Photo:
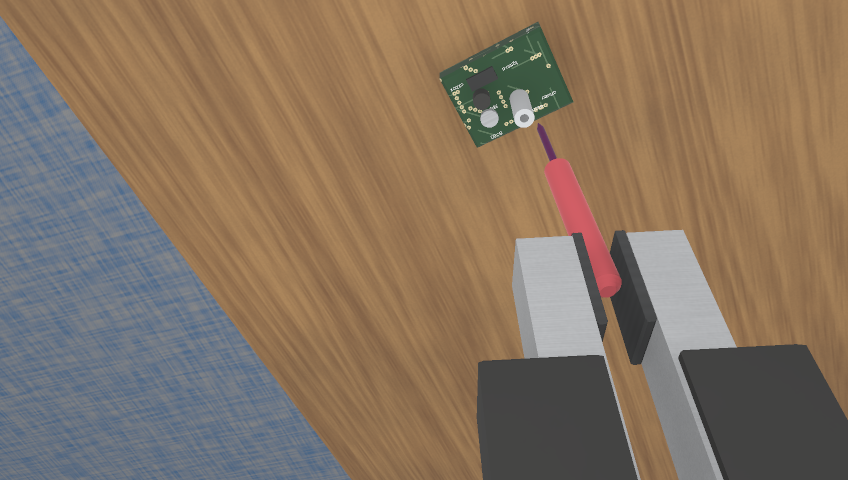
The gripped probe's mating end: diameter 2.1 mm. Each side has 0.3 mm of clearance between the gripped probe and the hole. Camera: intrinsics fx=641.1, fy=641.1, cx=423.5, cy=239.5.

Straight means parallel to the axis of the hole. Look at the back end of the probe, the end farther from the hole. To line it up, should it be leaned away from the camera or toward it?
Toward it
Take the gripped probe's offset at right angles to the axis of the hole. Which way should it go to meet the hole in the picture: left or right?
Left
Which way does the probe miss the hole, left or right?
right
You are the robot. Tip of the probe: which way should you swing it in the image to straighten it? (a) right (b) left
a
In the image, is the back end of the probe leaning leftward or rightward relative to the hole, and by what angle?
Rightward, 3.2°
